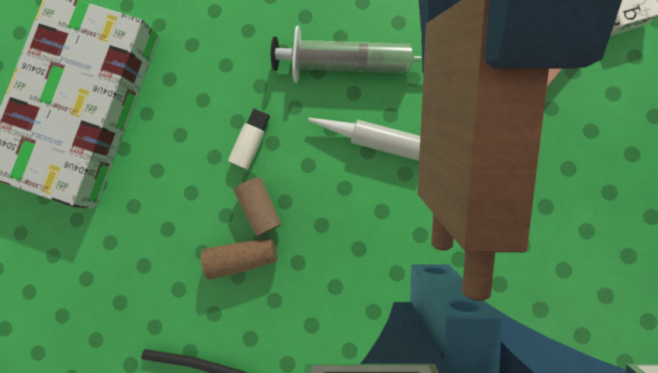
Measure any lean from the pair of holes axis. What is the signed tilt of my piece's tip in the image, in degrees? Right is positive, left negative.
-2°
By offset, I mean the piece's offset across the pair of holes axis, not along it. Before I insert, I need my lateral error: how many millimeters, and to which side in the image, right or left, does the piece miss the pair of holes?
1.5 mm, right
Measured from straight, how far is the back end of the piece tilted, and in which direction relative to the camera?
7°, toward the camera
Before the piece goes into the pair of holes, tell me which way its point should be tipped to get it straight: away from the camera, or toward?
Toward
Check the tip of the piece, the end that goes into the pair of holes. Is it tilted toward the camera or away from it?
Away from it
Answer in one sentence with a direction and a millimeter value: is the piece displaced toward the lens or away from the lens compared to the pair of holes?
It is displaced 10.0 mm toward the lens.
